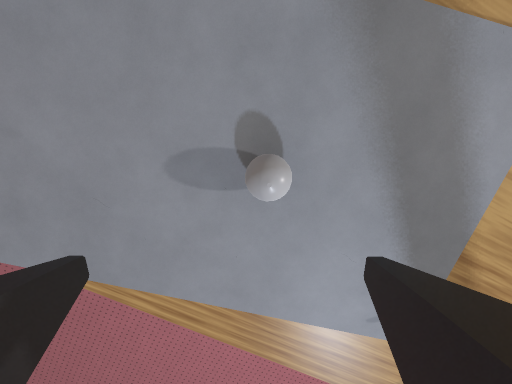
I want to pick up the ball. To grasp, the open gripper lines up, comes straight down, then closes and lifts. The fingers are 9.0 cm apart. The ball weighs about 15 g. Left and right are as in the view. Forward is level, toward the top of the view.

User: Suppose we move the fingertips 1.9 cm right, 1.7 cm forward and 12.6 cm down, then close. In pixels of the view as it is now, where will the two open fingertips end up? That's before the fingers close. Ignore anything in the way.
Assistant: (208, 145) and (331, 145)

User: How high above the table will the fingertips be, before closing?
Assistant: 2.0 cm

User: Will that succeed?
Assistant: No

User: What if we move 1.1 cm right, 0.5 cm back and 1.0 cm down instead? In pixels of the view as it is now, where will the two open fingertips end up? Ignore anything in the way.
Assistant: (137, 262) and (383, 262)

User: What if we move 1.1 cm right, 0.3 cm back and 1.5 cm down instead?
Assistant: (142, 249) and (379, 249)

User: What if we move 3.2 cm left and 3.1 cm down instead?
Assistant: (53, 223) and (263, 224)

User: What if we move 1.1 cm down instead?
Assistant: (104, 248) and (353, 248)

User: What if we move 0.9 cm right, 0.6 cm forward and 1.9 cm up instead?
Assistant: (73, 289) and (429, 289)

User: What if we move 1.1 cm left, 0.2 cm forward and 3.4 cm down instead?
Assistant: (106, 217) and (312, 217)

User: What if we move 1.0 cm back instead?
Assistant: (93, 290) and (361, 291)

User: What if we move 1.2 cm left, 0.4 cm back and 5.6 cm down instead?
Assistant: (127, 210) and (301, 210)
